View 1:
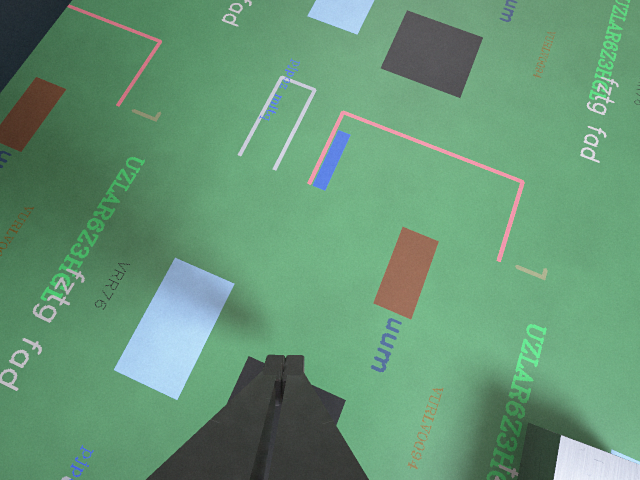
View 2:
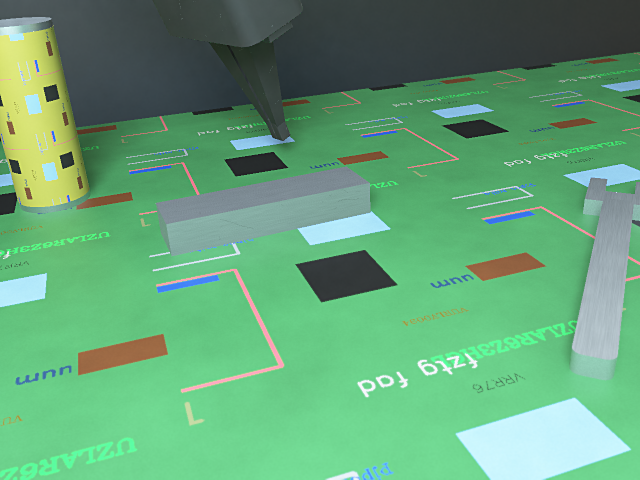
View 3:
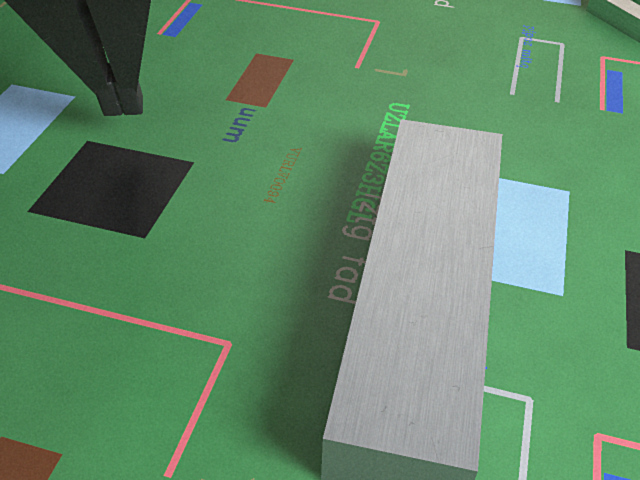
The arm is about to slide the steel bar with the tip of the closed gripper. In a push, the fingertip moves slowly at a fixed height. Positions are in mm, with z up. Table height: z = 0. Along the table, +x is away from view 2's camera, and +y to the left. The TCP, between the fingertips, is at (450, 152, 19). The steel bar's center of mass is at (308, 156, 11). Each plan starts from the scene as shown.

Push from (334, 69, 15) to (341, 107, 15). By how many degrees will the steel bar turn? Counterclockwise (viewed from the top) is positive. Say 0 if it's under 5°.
11

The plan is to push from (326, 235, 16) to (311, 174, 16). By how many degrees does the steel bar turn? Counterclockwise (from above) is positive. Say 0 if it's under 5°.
15

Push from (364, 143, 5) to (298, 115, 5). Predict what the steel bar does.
It slides, and turns clockwise by about 40° (seen from above).

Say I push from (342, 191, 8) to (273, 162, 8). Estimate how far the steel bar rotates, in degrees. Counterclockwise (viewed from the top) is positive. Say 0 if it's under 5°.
43

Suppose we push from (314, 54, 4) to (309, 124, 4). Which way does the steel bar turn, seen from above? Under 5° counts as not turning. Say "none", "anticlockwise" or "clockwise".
anticlockwise

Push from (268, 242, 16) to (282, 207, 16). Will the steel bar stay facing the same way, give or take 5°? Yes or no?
Yes

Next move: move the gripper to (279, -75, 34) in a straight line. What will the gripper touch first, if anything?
Nothing

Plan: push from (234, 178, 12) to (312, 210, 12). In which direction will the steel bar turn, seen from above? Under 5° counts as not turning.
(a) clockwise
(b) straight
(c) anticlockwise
a

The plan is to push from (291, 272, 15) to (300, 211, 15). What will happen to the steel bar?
It slides along with almost no turn.

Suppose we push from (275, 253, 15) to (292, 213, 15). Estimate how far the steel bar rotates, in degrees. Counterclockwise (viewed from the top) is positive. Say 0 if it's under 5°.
0

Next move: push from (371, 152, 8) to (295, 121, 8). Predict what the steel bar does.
It slides, and turns clockwise by about 40° (seen from above).

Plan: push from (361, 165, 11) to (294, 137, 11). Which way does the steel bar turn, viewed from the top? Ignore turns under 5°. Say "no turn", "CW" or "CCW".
CW
